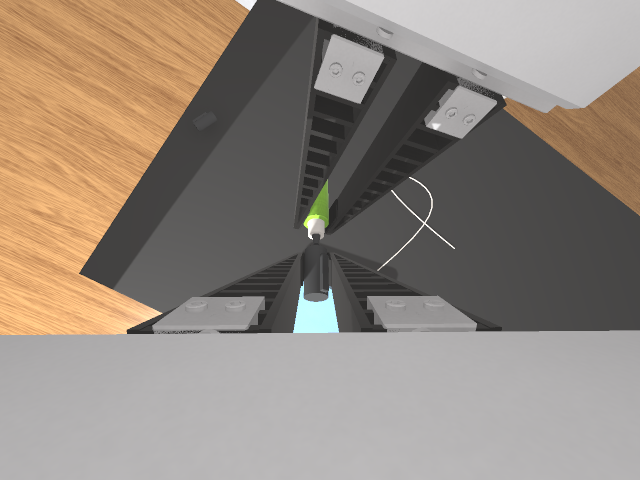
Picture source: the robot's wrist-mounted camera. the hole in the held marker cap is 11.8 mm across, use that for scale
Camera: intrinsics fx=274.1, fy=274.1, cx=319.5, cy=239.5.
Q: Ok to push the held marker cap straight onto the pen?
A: Yes. It's lined up and straight, so push it straight on.
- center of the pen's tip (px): [316, 244]
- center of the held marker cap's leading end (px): [315, 250]
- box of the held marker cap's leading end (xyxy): [304, 244, 327, 255]
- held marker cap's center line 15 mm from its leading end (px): [315, 272]
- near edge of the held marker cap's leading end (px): [315, 244]
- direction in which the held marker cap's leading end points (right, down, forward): [-0.01, -0.84, 0.54]
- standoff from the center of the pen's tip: 4.4 mm
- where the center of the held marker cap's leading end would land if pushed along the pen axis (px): [315, 244]
